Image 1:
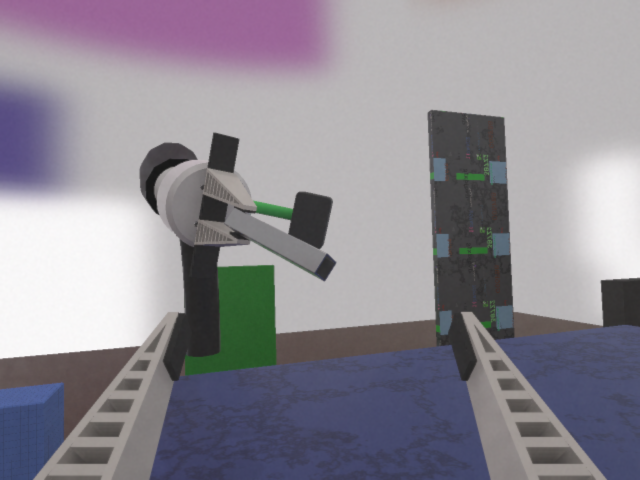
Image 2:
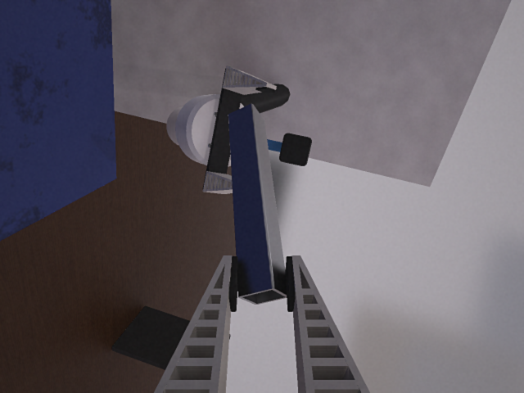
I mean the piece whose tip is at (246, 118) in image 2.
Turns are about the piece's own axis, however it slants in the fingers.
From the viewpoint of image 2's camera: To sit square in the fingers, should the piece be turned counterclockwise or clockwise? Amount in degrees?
Clockwise, 27 degrees

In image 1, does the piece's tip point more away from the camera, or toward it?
Toward
